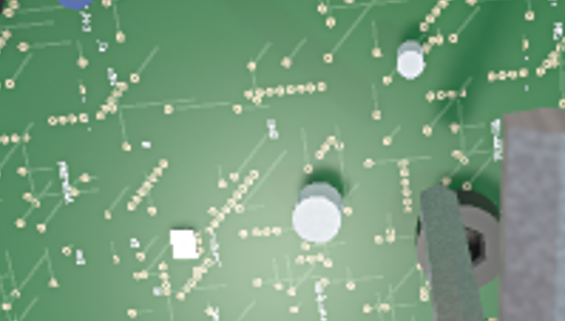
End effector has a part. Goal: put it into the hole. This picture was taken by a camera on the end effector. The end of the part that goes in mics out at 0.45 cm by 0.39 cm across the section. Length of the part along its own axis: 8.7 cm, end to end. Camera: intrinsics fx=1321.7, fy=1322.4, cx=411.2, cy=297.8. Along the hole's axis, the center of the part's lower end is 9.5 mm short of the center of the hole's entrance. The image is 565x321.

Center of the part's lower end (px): (437, 202)
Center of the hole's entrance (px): (462, 249)
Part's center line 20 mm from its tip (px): (448, 264)
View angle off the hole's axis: 20 degrees
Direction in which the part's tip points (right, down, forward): [-0.03, -0.36, 0.93]
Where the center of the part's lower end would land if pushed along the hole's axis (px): (436, 176)
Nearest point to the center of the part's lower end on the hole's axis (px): (465, 278)
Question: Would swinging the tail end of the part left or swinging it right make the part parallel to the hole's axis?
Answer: Left
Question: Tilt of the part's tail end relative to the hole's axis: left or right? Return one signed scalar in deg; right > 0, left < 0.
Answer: +2
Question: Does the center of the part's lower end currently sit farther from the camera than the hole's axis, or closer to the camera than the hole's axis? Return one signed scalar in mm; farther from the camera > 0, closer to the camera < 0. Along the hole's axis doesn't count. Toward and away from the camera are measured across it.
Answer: -9
